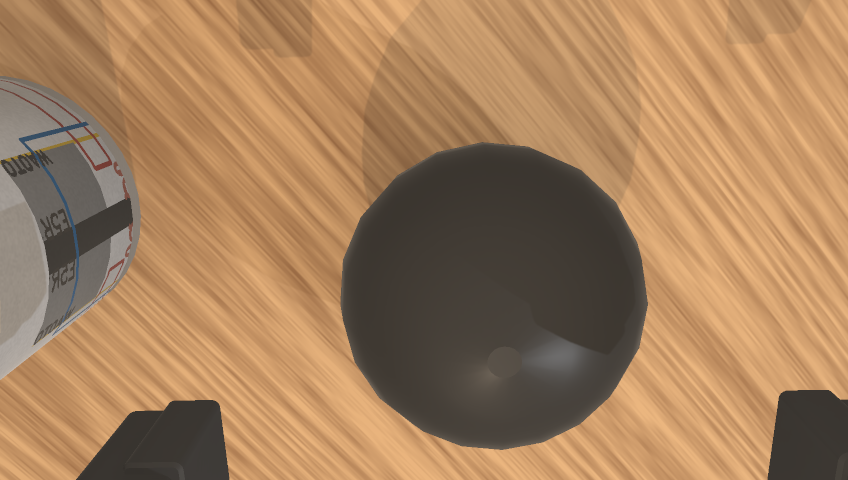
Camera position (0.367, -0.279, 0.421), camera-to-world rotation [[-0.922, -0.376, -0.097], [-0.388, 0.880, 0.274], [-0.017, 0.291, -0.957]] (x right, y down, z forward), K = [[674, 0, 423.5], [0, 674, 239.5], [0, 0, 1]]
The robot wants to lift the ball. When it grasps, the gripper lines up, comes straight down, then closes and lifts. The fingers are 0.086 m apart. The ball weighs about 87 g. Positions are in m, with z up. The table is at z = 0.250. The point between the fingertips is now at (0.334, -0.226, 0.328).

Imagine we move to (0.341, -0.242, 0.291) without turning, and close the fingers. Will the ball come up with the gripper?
Yes.
